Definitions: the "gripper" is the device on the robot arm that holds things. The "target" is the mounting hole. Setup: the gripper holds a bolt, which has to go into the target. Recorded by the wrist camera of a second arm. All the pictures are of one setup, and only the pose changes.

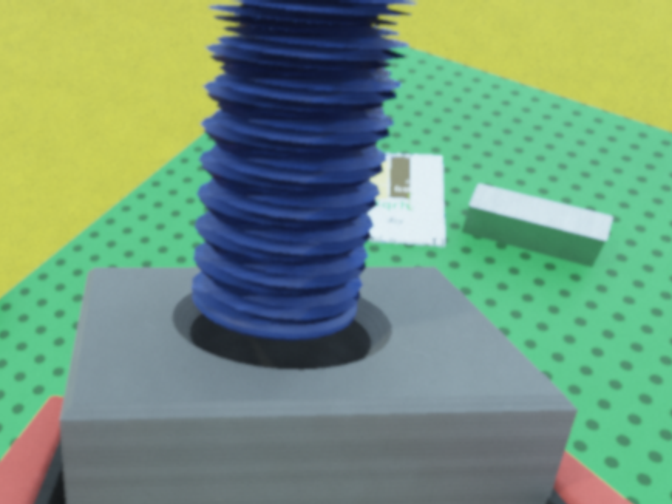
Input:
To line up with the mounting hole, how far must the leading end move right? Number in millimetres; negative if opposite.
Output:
+1
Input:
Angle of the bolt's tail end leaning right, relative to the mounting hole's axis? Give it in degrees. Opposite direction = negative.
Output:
+3

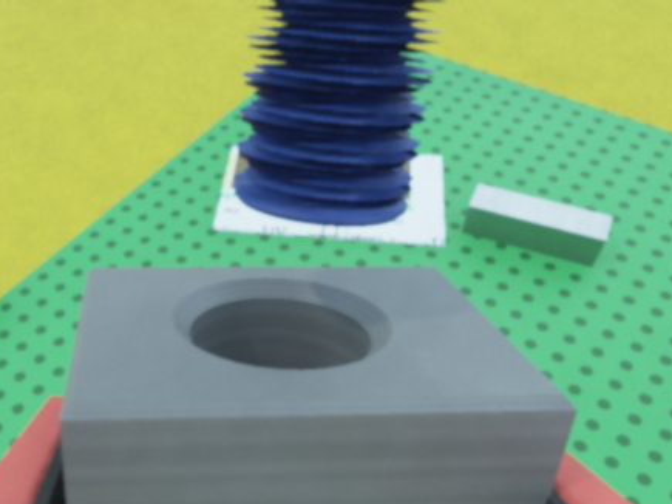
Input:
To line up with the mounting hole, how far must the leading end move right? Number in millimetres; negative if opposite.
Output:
-3
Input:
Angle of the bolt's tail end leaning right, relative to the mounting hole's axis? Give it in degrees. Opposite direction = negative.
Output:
+2

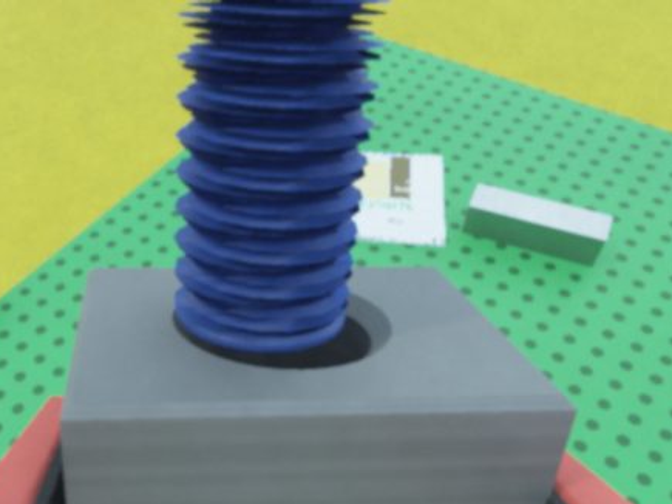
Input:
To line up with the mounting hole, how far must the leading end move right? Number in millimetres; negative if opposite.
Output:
+3
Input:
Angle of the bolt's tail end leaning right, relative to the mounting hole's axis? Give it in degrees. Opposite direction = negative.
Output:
+1

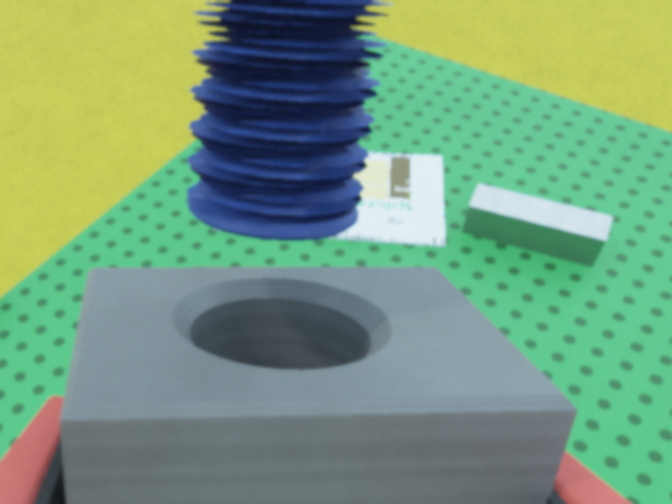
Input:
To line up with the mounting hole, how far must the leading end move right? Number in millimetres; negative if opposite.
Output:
+2
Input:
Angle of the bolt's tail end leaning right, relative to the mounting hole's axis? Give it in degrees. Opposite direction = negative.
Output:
+2

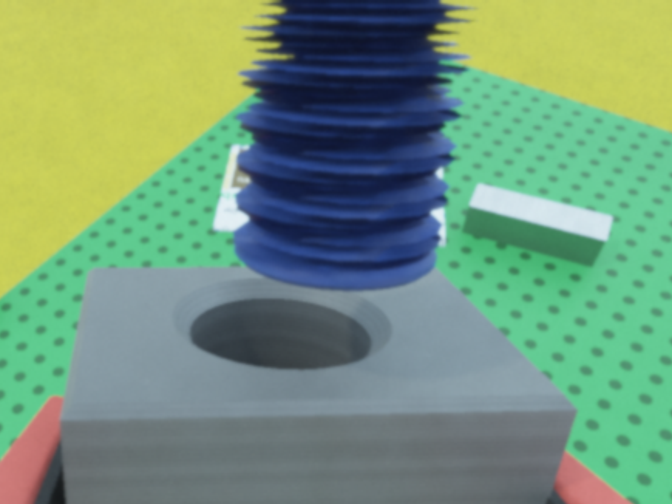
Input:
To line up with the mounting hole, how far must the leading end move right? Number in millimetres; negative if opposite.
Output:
-5
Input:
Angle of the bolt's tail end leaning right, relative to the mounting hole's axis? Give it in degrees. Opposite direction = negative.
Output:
-1

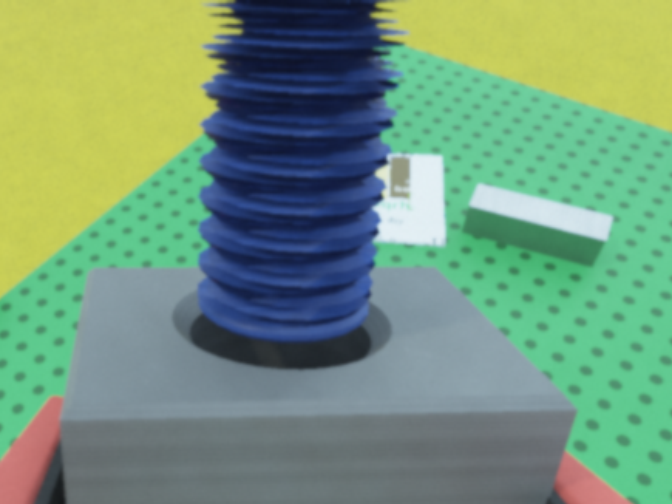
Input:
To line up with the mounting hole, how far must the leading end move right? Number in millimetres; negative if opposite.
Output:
0
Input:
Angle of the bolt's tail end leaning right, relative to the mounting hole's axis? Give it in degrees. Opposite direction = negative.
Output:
0

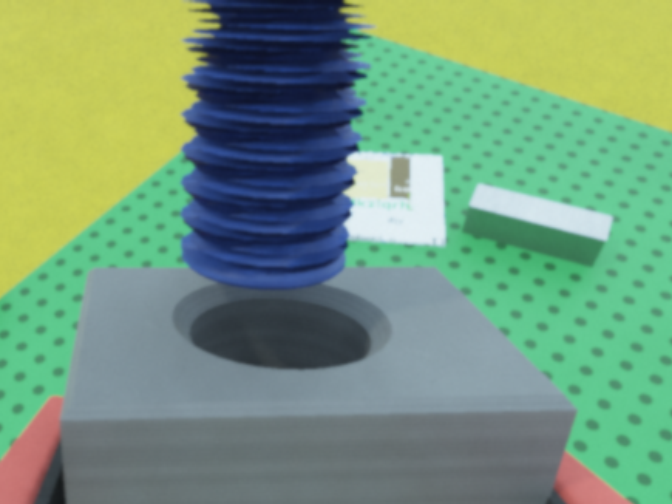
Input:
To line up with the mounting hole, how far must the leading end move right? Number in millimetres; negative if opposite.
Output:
+3
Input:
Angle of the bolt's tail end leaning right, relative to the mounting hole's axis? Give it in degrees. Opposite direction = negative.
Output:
0

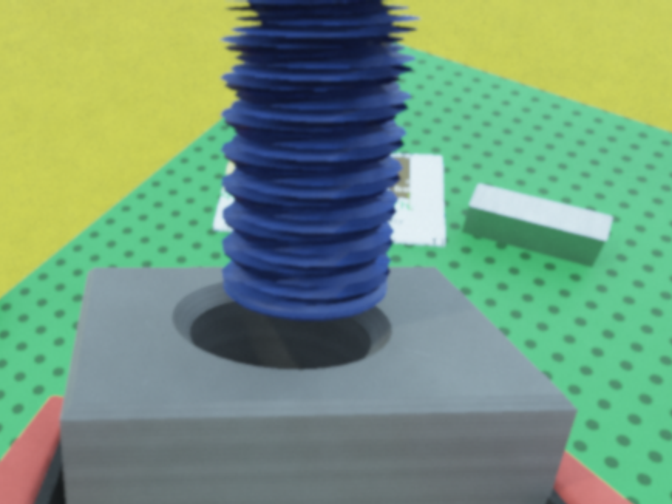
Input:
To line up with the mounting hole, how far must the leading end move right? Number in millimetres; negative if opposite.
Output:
-2
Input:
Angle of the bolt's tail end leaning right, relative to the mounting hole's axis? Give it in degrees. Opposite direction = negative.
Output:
-2
